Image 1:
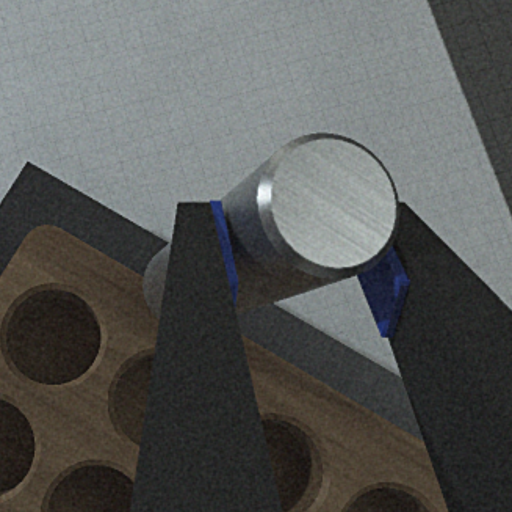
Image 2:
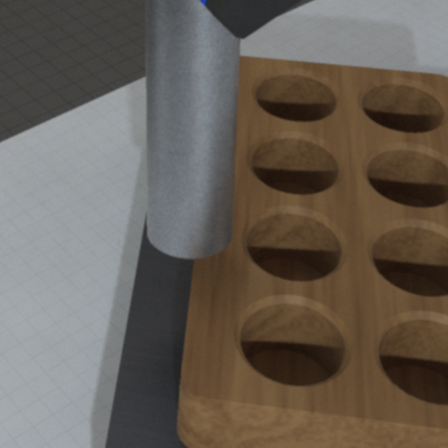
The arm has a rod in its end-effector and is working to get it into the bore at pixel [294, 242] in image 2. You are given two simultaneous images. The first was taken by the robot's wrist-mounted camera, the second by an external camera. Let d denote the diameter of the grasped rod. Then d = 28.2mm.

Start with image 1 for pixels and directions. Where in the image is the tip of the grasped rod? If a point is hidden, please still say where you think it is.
(183, 287)

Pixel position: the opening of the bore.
(162, 401)

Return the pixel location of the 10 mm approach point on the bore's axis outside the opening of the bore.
(164, 401)

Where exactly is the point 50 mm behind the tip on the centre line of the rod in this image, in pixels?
(228, 261)

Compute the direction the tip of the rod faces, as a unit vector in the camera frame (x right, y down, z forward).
[-0.15, 0.18, 0.97]

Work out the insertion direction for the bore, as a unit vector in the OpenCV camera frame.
[0.00, 0.21, 0.98]

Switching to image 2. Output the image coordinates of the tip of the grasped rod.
(189, 236)

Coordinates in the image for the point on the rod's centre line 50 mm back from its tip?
(191, 104)

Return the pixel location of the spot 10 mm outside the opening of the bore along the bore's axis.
(297, 220)

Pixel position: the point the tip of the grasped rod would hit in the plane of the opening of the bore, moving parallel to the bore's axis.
(188, 257)

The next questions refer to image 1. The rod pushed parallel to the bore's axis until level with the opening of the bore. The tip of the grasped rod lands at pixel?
(180, 291)

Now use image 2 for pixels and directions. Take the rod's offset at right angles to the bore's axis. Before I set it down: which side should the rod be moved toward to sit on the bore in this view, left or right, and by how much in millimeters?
Right, 35 millimeters

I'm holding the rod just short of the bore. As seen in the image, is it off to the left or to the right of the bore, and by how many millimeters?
To the left, 35 mm

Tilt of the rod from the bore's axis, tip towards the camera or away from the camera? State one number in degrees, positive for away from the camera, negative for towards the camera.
-8

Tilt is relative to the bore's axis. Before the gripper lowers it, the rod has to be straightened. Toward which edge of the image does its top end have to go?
Right

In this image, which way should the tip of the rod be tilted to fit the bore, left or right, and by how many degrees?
Left, 3 degrees

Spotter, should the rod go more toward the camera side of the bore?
No

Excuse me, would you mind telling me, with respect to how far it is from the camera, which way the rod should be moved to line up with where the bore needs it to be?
Farther from the camera

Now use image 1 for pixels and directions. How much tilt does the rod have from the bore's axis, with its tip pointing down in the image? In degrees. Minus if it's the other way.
-1
